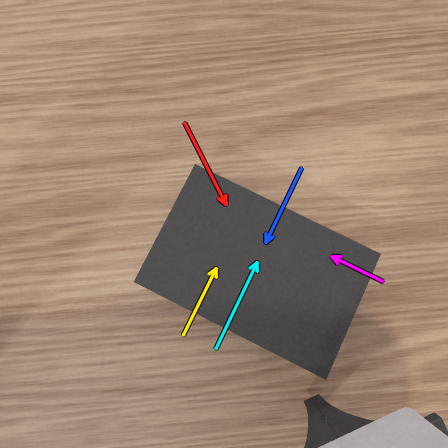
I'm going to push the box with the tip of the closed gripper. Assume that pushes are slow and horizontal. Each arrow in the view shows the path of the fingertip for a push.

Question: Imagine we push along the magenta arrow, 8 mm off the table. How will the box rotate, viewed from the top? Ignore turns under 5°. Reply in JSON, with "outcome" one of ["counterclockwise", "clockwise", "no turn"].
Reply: {"outcome": "counterclockwise"}
